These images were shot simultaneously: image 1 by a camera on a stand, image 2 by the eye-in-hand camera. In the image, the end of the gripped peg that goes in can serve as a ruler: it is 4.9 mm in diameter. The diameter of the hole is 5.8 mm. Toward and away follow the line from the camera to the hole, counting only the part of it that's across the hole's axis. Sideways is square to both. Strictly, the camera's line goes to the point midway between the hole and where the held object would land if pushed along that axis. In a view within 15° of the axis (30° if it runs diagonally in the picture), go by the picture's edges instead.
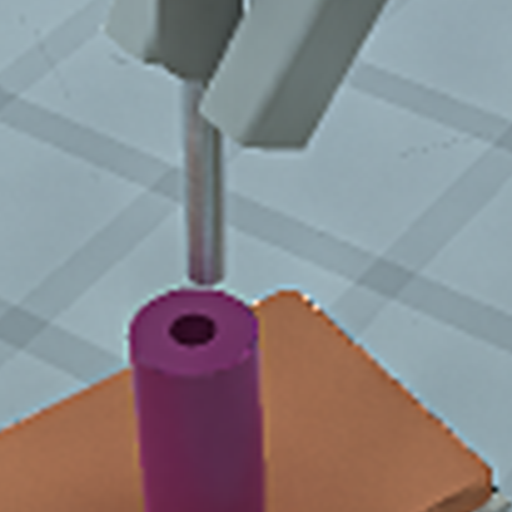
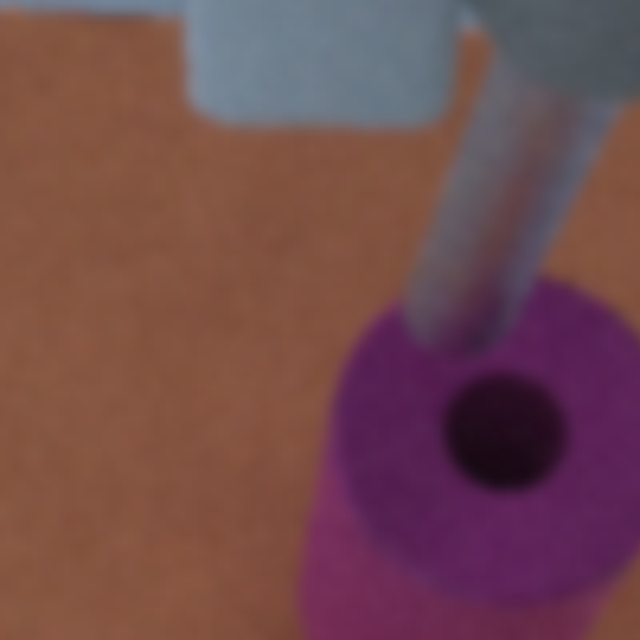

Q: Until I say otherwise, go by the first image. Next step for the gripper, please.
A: Swing the gripped peg's top 2.0° away from the viewer, pivoting on its leading end. Move the gripped peg 2 mm to the left and 5 mm toward the viewer. Then push it straight in.
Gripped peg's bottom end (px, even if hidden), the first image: (206, 275)
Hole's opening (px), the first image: (193, 329)
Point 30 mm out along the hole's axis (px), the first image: (180, 143)
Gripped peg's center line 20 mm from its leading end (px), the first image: (203, 155)
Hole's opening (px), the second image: (505, 431)
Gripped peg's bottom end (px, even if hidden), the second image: (456, 309)
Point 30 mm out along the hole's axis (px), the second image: (598, 202)
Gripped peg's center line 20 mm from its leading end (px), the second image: (529, 142)
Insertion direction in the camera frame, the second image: [0.01, 0.33, 0.94]
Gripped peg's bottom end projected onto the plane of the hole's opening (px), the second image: (446, 341)
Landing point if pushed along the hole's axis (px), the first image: (208, 303)
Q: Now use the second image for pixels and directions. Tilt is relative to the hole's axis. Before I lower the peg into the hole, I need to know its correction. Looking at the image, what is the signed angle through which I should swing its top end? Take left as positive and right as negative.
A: 2.4°
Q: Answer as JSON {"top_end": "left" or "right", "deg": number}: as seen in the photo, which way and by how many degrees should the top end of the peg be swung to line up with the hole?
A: {"top_end": "left", "deg": 2.4}
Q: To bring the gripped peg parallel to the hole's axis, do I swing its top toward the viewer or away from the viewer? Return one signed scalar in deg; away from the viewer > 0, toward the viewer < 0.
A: -1.0
